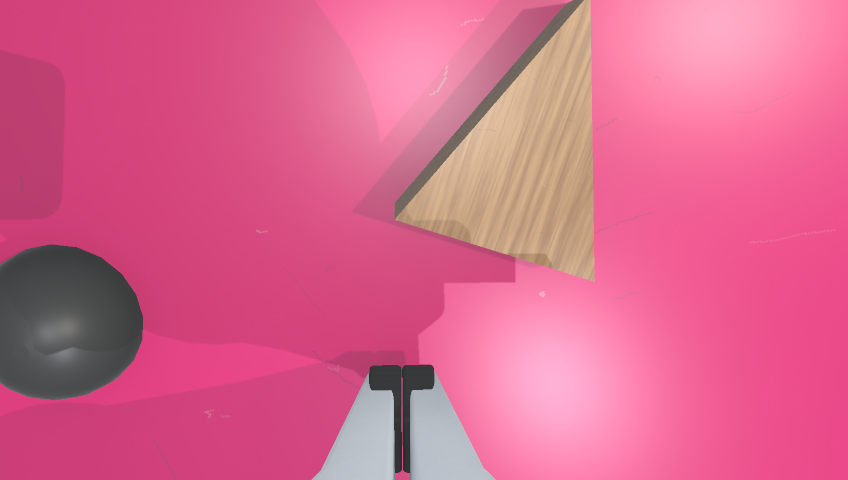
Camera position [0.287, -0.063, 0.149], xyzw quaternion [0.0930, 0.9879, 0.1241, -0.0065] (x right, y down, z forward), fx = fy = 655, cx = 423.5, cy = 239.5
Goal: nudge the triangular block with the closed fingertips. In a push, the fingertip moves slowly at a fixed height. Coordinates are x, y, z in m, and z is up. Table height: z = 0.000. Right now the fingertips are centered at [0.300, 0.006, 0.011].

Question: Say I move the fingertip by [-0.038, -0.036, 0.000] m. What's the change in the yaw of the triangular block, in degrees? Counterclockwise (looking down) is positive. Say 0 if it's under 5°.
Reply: 24

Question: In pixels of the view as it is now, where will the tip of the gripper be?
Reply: [541, 209]

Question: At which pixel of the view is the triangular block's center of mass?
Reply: [517, 164]

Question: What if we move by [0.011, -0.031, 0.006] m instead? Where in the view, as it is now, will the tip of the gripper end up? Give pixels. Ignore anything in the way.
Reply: [320, 281]

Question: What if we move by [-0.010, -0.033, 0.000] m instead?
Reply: [417, 245]

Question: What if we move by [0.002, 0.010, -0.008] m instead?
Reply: [400, 412]
